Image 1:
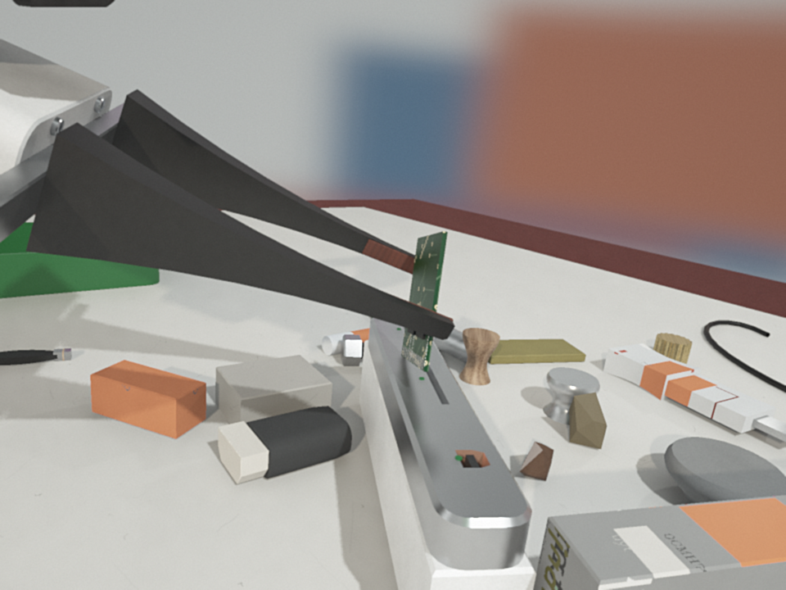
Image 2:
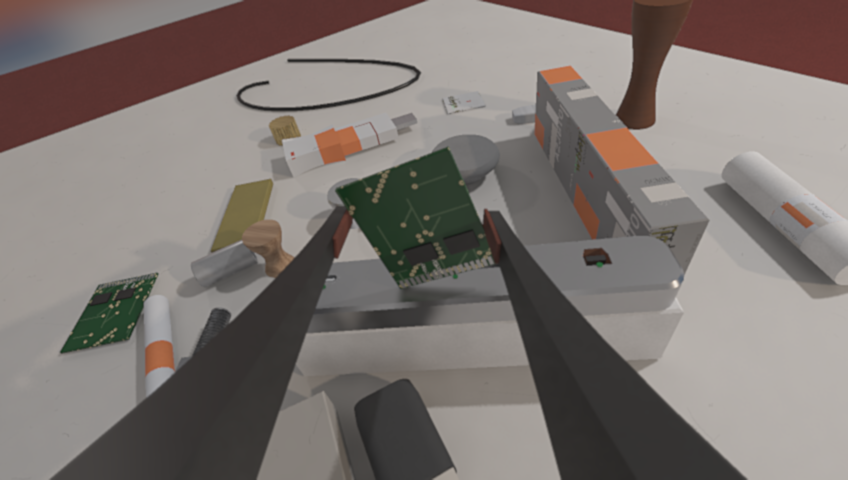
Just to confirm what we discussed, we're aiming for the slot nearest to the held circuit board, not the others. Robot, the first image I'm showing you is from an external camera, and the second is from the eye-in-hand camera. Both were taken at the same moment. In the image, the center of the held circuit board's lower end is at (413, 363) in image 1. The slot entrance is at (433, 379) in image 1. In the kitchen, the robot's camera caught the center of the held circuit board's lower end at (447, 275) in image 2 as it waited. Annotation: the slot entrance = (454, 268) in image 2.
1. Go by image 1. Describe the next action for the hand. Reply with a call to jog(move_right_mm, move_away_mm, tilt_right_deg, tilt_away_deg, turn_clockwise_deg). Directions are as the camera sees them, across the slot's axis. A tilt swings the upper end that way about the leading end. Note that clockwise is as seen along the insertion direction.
jog(7.5, -0.5, -1, -16, 0)

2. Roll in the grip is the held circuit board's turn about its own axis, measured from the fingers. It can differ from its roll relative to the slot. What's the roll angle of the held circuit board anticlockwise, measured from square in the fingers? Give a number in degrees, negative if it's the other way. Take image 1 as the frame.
-2
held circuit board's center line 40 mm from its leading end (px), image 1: (429, 250)
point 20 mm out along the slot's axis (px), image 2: (449, 228)
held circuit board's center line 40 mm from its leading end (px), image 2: (397, 184)
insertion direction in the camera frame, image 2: [0.16, 0.72, 0.68]
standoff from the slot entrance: 4.8 mm
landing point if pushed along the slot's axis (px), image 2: (448, 284)
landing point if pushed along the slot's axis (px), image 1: (411, 375)
